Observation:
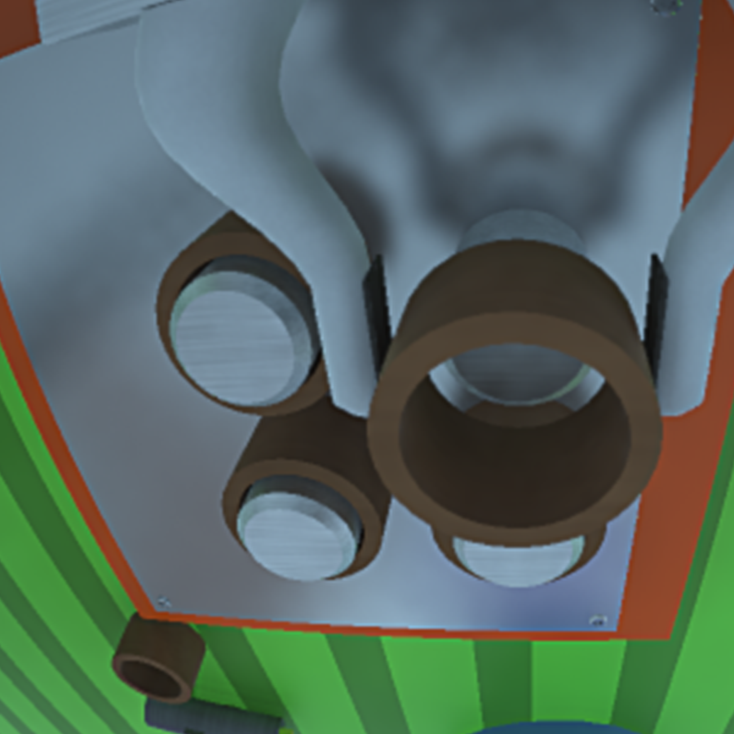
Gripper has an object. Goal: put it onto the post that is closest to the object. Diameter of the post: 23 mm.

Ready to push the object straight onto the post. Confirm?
Yes. It's lined up and straight, so slide it straight on.
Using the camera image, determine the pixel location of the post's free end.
(518, 344)
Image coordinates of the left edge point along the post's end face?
(448, 341)
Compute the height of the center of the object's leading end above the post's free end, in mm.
2 mm
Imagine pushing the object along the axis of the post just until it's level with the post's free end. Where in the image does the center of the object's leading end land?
(518, 344)
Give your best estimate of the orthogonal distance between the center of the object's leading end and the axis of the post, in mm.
0 mm
